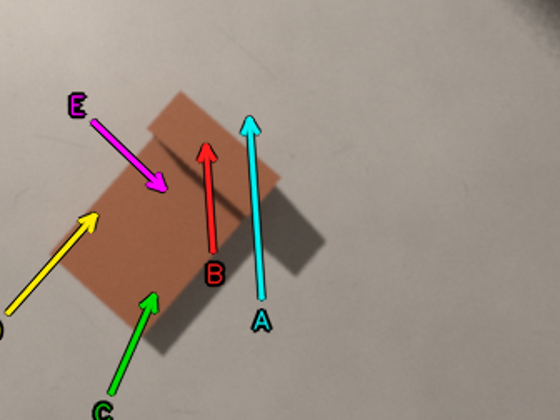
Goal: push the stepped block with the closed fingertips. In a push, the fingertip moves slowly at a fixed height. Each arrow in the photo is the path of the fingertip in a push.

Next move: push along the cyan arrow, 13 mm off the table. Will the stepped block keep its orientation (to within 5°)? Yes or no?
No
